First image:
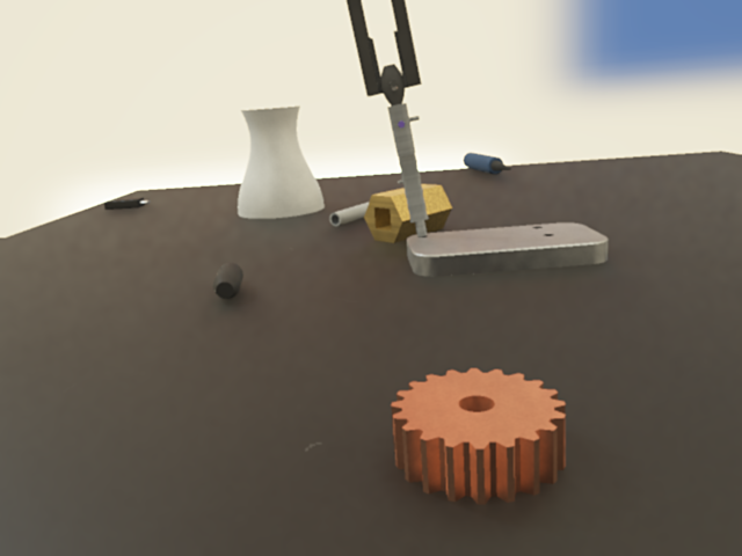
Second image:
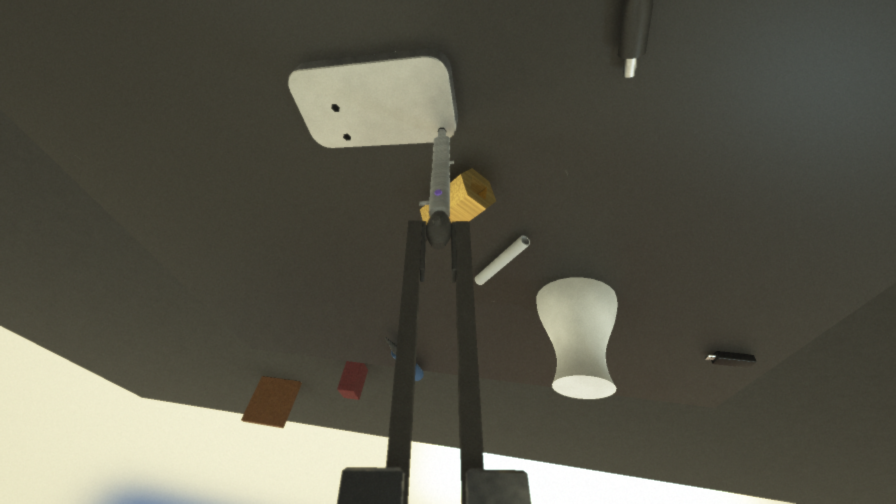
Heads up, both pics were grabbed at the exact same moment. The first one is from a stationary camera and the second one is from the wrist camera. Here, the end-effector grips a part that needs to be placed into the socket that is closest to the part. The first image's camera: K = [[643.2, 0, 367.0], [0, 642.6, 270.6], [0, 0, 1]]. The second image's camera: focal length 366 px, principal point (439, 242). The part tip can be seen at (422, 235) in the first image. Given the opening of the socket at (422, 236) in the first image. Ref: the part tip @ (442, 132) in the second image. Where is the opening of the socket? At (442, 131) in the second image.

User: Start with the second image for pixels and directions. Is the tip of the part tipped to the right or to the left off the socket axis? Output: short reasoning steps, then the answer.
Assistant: Tip at (442, 132)
50 mm back along its center line: (440, 188)
If it were straight, that would be at (426, 187)
The difference has a component of 13.7 px to the right
At about 2.02 px/mm, that's 13.7 / 2.02 = 6.8 mm
Its back end leans asin(6.8 / 50) = 8° that way, so its tip points to the left
Answer: left
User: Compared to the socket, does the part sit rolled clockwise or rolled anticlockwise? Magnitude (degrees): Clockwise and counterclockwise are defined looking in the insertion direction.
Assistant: Can't tell exactly from this view: somewhere between 23° clockwise and 10° anticlockwise. A closer look or another angle would help.
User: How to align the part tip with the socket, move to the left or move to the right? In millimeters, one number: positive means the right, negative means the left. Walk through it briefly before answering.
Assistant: Tip at (442, 132), socket at (442, 131)
Gap along the axis ≈ 0.4 mm
Pushed straight in, it lands at (442, 131)
Its miss has a component of 0.1 px to the right
Scale that way ≈ 1.71 px/mm
Offset = 0.1 / 1.71 = 0.1 mm
Answer: -0.1
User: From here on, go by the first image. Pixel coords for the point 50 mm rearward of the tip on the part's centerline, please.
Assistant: (403, 140)
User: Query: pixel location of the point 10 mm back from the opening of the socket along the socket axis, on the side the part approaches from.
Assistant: (421, 217)
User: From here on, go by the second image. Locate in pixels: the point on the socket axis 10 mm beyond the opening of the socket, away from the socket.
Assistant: (439, 141)
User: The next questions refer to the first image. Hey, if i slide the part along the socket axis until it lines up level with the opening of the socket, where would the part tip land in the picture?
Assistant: (422, 236)
